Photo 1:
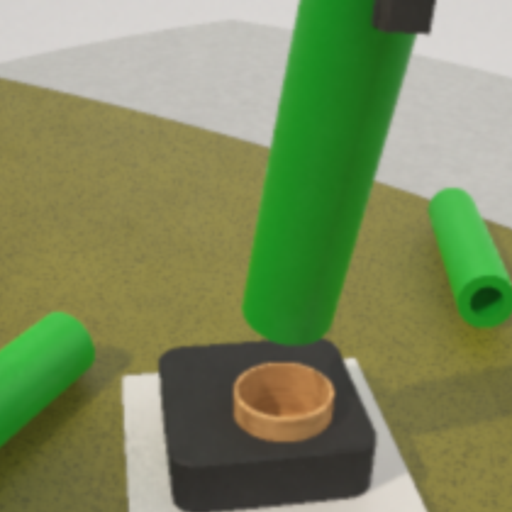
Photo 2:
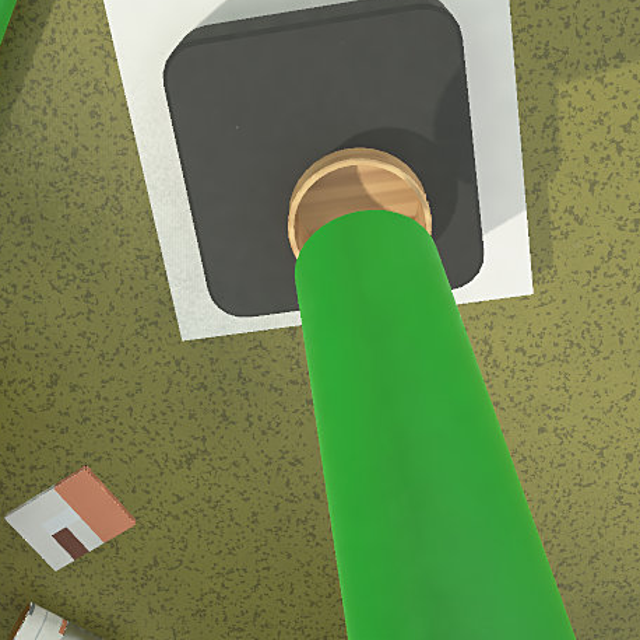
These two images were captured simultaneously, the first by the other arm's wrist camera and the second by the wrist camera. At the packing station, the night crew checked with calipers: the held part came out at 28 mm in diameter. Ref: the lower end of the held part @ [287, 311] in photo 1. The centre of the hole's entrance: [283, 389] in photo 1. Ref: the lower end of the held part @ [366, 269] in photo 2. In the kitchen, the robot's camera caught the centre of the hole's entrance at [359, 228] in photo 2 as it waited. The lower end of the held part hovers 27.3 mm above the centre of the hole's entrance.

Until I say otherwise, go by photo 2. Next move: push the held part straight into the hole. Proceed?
Not yet. Swing the held part's back end 5° left and 16° toward the camera, pivoting on its tip. Shift the held part 1 mm left and 2 mm away from the camera. Then guide it straight in.
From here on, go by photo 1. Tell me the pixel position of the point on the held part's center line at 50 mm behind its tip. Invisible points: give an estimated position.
[319, 176]
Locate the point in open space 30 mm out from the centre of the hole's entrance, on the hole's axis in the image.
[287, 307]
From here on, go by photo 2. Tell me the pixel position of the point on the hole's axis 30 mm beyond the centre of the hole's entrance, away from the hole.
[365, 285]
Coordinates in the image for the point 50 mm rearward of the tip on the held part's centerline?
[418, 476]
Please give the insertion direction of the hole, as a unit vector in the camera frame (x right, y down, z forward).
[0.03, -0.36, 0.93]
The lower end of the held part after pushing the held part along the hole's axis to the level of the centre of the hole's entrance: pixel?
[361, 219]
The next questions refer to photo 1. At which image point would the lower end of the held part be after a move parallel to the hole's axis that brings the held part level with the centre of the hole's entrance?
[284, 385]
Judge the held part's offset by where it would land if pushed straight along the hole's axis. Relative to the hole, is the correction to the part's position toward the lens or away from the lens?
Toward the lens
